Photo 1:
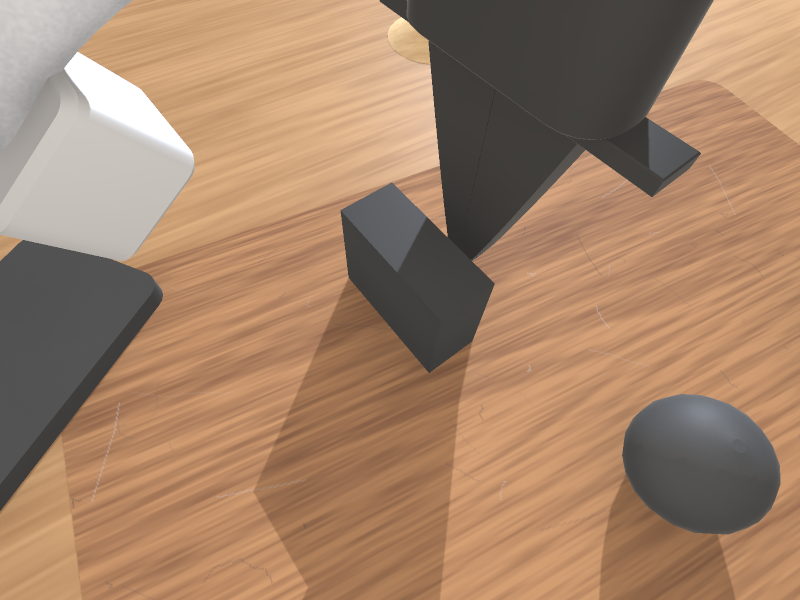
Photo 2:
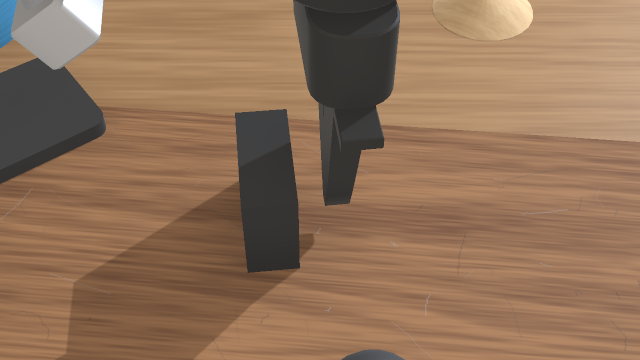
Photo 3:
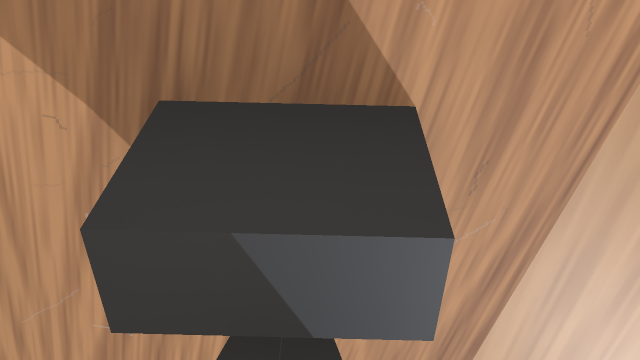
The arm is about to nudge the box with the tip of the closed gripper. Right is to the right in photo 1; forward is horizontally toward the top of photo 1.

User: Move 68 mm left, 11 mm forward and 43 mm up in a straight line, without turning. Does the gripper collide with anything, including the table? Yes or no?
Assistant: Yes
